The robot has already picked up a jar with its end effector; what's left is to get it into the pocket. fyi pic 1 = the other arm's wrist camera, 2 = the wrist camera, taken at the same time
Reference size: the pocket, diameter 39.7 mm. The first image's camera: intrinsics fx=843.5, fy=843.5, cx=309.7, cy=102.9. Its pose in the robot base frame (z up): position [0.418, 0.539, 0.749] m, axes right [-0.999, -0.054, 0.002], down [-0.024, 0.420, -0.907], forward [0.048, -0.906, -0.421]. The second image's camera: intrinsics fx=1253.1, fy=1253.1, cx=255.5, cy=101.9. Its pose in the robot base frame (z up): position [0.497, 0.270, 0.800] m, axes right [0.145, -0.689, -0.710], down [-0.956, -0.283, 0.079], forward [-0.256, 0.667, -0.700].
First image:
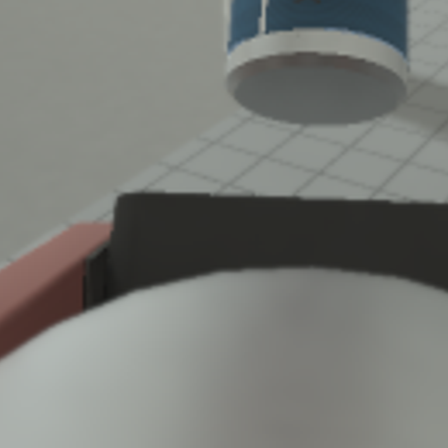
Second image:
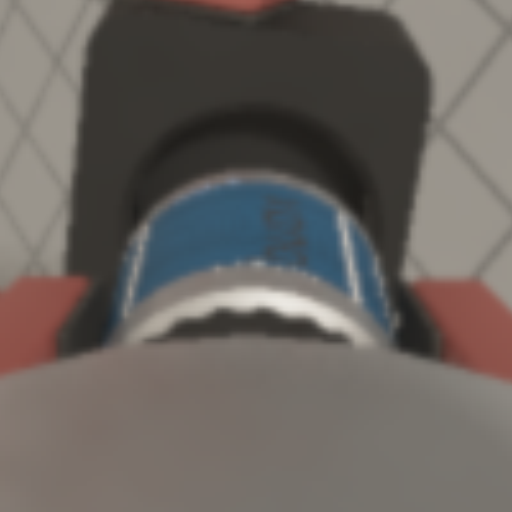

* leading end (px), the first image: [315, 99]
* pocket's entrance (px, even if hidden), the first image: [318, 237]
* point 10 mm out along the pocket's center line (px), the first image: [320, 187]
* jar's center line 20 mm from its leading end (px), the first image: [319, 11]
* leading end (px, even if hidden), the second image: [250, 290]
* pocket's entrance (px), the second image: [251, 229]
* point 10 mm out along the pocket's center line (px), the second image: [251, 252]
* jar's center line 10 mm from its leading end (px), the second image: [250, 320]
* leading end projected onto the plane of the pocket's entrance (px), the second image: [251, 219]
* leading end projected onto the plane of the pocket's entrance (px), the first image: [309, 236]

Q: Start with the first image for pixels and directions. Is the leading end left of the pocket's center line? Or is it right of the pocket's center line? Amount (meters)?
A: left, 0.0018 m

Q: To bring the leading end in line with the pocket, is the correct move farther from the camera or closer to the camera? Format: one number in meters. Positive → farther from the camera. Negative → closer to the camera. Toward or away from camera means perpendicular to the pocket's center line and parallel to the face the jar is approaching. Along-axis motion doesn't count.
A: +0.0003

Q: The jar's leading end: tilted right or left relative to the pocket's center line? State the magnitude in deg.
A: 0.0°

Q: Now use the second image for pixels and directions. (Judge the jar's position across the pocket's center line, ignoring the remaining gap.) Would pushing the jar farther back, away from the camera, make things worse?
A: No

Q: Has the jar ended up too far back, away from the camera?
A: No
